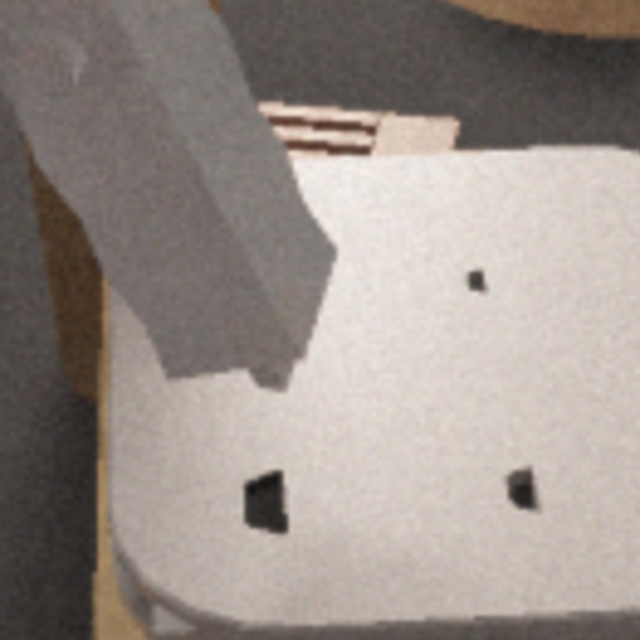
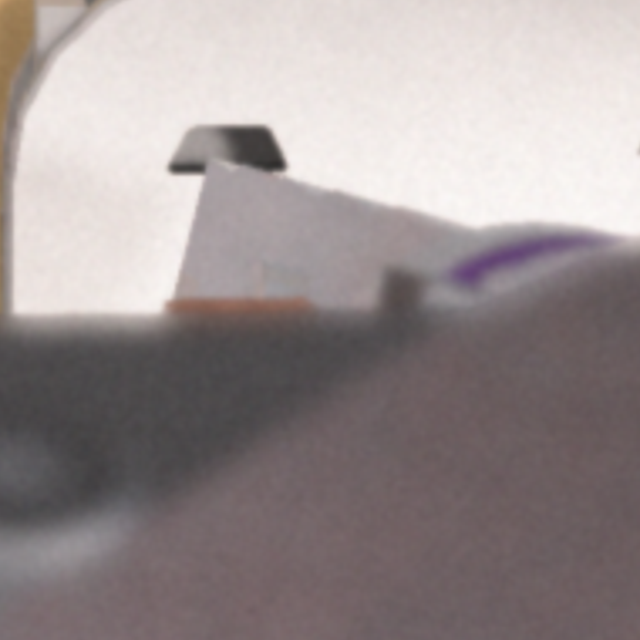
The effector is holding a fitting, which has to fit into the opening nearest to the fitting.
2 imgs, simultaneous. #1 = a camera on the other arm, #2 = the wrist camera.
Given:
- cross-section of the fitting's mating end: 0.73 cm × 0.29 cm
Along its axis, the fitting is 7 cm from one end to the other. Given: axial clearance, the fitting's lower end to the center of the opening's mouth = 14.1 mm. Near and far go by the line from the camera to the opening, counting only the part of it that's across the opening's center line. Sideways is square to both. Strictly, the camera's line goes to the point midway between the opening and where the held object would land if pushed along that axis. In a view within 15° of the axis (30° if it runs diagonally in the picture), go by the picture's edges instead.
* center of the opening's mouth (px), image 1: (265, 502)
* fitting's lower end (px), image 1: (280, 362)
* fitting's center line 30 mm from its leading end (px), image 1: (101, 39)
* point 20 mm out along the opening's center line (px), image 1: (257, 300)
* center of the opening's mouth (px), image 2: (228, 149)
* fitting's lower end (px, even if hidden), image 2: (270, 279)
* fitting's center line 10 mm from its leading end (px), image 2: (309, 298)
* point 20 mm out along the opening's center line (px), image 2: (292, 305)
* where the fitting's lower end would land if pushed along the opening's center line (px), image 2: (228, 172)
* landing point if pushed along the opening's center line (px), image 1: (284, 501)

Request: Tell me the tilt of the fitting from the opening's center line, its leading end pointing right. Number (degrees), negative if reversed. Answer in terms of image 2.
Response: -8.4

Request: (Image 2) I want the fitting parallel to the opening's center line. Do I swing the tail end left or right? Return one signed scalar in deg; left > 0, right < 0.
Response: 8.4

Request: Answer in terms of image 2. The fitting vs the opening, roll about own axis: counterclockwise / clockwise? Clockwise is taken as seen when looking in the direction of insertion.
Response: clockwise

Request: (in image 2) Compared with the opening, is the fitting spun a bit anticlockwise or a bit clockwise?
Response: clockwise

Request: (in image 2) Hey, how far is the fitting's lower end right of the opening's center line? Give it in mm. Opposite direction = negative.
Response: -0.5

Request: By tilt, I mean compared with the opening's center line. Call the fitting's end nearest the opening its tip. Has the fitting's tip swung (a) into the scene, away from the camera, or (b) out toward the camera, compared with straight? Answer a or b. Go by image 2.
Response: a

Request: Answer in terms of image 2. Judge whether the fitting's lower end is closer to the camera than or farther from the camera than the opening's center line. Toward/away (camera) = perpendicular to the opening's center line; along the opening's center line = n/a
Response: farther

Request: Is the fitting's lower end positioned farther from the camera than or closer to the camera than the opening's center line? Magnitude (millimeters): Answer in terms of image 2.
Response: farther, 1.4 mm

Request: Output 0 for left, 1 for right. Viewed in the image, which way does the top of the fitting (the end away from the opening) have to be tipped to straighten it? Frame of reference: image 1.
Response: 1

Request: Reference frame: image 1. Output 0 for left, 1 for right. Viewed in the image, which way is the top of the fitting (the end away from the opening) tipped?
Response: 0
